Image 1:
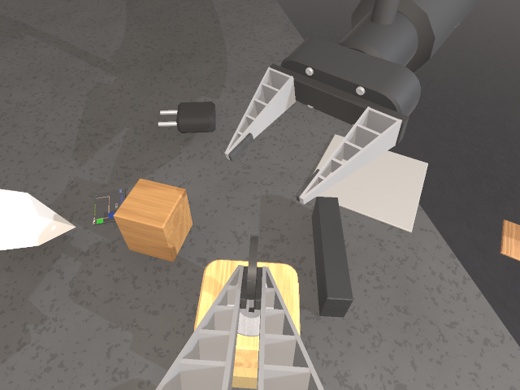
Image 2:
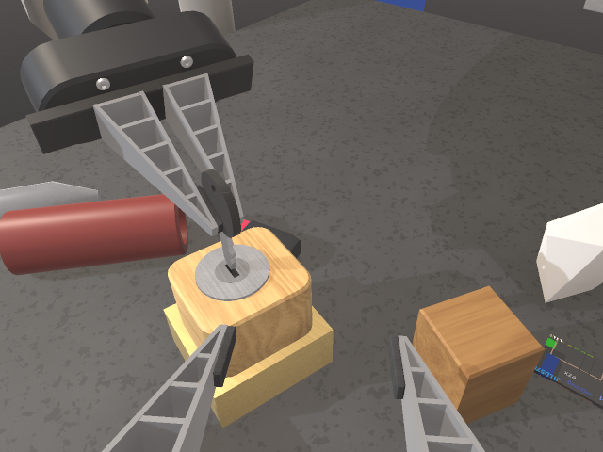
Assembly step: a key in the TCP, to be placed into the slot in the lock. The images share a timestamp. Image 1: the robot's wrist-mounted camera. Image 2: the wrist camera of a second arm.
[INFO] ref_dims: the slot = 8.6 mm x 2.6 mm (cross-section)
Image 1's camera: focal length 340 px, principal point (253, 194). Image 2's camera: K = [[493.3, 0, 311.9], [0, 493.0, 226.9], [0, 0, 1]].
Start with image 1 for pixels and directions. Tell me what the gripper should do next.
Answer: It's lined up and straight, so push it straight in.

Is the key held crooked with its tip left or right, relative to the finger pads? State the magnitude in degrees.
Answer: 0°
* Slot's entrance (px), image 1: (251, 303)
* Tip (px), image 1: (251, 301)
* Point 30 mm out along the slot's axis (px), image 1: (252, 273)
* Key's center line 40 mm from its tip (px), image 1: (253, 258)
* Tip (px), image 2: (232, 267)
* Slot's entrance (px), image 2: (232, 270)
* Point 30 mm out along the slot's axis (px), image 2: (222, 214)
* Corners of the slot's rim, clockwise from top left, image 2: (224, 265), (230, 262), (240, 275), (234, 278)
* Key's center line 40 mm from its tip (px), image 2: (218, 189)
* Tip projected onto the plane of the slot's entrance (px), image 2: (232, 270)
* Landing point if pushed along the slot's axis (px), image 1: (251, 303)
